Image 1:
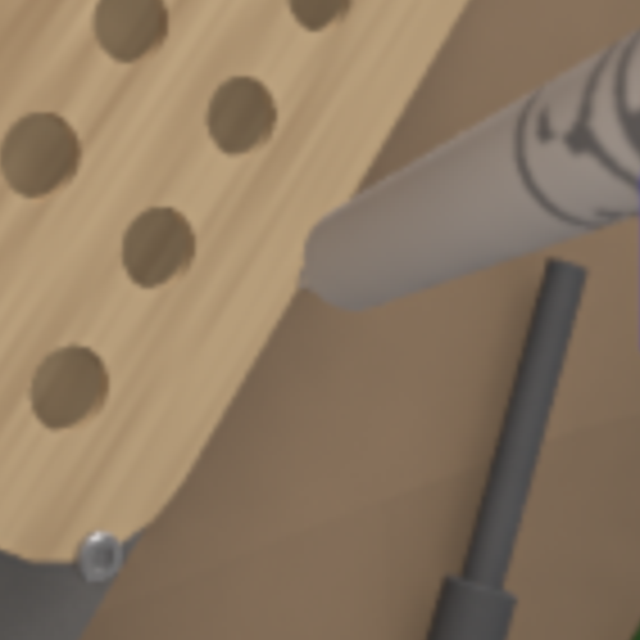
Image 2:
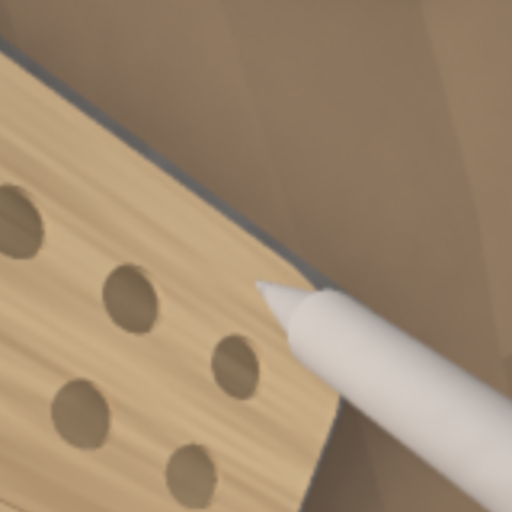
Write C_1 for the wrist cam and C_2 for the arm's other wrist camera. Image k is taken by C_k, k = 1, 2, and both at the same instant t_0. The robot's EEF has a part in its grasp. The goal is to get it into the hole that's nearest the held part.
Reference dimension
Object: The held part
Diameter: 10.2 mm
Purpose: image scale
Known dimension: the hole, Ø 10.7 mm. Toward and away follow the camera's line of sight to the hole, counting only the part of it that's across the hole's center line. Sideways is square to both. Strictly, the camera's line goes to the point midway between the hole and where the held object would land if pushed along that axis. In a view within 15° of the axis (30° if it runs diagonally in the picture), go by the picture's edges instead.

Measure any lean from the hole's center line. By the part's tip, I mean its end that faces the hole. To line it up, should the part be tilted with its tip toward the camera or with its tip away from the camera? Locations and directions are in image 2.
Tilt it 18° with its tip toward the camera.
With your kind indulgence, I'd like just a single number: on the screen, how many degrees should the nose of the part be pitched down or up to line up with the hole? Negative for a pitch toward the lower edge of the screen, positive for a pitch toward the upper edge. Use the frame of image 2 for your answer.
-19°
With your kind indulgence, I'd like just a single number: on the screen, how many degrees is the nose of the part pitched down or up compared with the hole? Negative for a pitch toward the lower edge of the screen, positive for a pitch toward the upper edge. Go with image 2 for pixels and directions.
+19°
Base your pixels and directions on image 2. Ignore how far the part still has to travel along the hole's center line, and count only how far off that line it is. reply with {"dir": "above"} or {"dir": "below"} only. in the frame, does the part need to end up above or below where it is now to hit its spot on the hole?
{"dir": "above"}
